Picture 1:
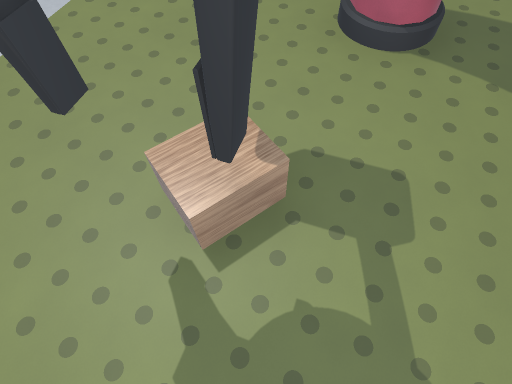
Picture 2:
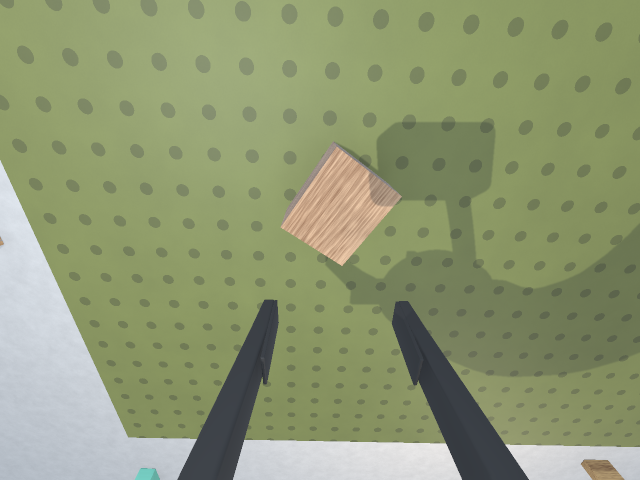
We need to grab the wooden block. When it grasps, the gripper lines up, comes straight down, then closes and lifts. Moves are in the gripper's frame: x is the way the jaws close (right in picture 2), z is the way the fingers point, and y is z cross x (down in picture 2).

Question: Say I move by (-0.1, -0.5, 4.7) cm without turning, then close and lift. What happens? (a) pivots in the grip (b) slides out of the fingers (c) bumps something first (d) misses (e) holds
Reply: d

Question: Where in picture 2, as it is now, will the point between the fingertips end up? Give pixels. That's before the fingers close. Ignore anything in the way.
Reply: (330, 256)
